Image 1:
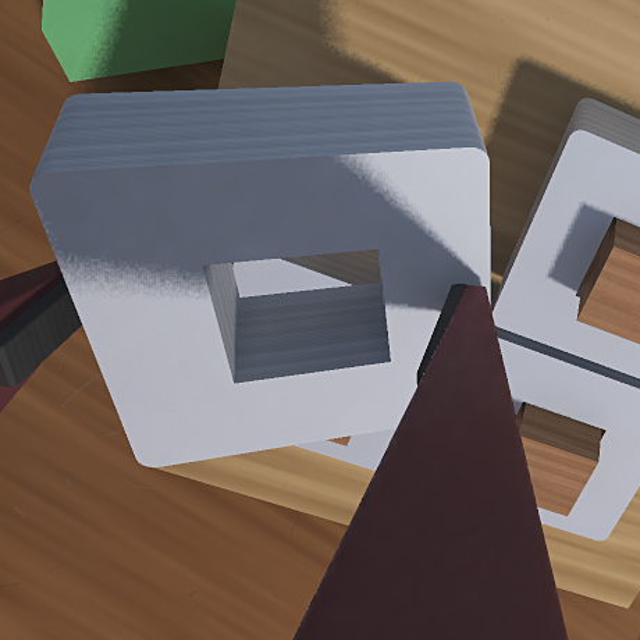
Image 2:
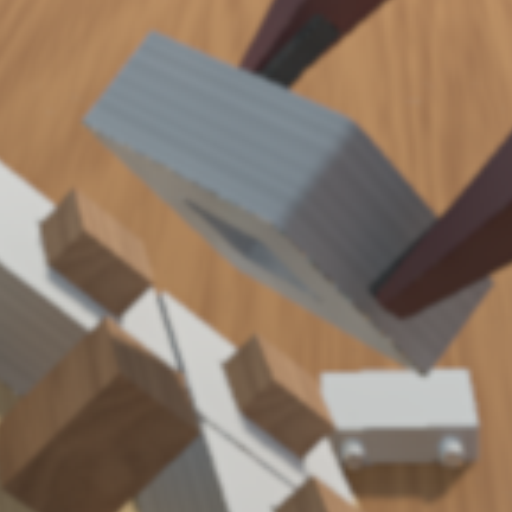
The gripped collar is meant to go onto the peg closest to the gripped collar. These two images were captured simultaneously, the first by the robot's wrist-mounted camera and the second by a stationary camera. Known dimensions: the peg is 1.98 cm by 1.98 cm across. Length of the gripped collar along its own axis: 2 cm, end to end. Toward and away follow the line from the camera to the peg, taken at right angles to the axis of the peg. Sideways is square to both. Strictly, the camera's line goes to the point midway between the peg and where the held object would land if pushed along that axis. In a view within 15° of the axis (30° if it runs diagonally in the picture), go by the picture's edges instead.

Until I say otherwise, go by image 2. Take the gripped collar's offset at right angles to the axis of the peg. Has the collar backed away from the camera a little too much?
No
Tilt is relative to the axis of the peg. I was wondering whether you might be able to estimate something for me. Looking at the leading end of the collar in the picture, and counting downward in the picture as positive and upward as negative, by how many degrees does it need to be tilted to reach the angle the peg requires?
-9°
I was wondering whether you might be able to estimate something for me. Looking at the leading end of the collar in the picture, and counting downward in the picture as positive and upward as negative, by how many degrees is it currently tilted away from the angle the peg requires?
+9°
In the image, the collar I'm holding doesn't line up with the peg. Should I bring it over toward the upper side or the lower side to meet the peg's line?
lower
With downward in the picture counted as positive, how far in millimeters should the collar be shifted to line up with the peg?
+3.2 mm
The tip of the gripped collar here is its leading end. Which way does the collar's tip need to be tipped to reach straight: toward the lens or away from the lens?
Away from the lens, by 19°.
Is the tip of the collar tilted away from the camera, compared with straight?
No
